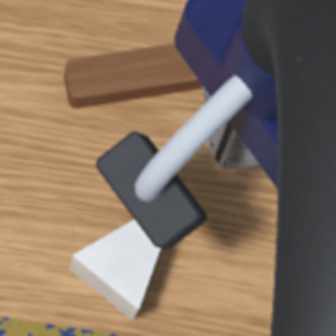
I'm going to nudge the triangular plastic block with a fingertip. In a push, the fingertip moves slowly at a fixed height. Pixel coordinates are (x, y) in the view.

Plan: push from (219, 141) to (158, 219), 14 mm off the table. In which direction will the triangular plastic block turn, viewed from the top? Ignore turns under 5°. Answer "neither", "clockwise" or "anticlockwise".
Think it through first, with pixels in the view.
In the view, it goes mostly down.
The center of mass is at (127, 259).
The push's line passes through the center of mass.
Pushing down, through the center of mass, slides it with almost no turn.
Answer: neither
